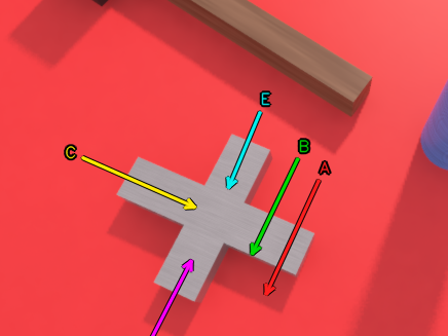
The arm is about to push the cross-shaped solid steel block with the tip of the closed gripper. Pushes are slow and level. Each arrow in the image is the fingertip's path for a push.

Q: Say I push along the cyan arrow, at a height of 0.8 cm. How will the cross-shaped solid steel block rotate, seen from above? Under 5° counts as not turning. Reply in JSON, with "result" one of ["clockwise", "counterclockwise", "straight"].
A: {"result": "straight"}

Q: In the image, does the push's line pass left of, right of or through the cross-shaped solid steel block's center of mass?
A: Through it

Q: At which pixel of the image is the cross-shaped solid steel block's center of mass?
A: (216, 216)

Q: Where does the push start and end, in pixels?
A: From (260, 112) to (228, 187)
